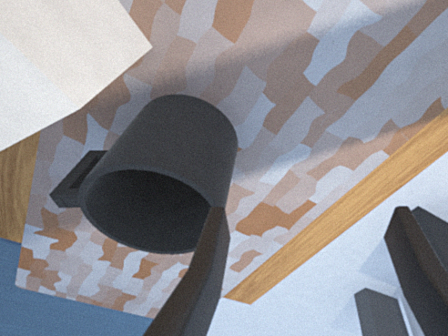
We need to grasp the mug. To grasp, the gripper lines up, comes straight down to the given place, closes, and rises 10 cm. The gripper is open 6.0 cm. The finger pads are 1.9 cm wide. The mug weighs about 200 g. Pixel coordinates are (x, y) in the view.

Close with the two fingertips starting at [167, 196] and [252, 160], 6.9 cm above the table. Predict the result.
It's held firmly, and lifts cleanly.
